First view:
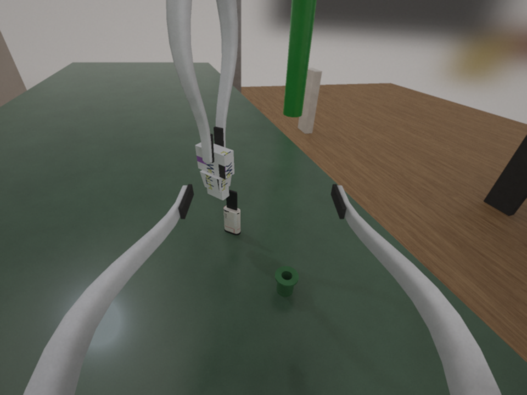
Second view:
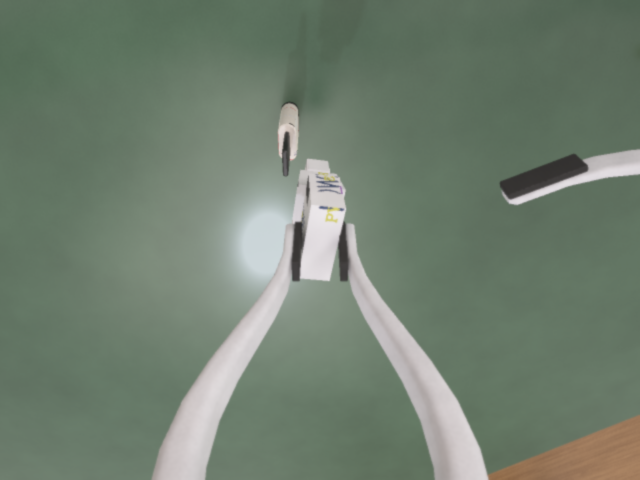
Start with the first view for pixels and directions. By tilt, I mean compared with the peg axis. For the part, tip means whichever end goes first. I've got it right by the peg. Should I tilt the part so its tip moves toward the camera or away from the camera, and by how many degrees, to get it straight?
Tip toward the camera, 2°

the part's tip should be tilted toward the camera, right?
yes

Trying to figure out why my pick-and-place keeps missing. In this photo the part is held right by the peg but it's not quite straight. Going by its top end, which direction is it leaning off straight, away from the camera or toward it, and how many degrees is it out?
Toward the camera, 2°

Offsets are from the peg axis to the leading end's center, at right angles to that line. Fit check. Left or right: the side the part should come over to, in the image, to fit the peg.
Right

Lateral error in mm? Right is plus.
-12.2 mm

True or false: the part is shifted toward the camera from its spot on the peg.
True

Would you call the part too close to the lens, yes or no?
Yes

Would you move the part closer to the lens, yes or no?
No

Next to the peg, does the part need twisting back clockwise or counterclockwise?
counterclockwise

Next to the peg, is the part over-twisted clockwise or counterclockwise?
clockwise

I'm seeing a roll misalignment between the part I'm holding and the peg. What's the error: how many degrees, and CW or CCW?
9° CW

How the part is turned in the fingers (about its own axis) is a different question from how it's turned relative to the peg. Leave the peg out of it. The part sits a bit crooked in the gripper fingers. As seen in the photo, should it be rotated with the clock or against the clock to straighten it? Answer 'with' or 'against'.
against

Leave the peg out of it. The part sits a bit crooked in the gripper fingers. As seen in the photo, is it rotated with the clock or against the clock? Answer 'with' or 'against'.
with
